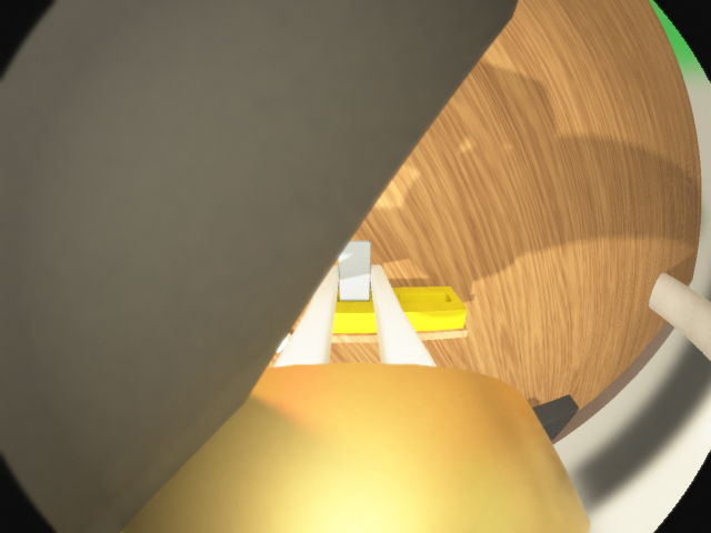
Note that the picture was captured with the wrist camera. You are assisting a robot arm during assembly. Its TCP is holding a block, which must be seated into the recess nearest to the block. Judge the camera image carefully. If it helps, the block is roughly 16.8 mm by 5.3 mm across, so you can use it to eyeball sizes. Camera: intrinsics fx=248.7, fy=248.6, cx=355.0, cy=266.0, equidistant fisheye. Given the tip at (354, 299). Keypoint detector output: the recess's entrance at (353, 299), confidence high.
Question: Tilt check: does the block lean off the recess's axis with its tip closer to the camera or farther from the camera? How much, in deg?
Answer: 0 deg

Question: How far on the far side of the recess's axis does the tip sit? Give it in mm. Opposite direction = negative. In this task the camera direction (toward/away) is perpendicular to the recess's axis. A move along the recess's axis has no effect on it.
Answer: -0.6

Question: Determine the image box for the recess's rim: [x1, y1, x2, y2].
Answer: [337, 296, 370, 302]

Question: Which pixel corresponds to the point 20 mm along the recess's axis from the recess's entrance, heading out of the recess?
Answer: (353, 266)

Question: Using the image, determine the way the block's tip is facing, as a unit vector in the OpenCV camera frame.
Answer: [0.00, 0.93, 0.37]

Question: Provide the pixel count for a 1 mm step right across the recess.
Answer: 1.7

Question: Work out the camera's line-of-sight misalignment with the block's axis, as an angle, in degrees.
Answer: 61 deg

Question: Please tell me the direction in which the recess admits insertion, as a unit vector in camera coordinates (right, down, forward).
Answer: [0.00, 0.93, 0.37]

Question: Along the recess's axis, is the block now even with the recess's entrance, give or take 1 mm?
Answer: Yes

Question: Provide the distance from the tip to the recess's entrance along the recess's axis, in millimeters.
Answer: 0.2 mm

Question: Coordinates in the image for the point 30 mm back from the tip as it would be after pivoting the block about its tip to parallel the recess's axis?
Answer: (354, 249)

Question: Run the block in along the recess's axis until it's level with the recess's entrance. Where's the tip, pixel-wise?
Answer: (354, 299)

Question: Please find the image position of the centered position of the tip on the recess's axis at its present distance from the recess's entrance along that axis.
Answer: (353, 298)
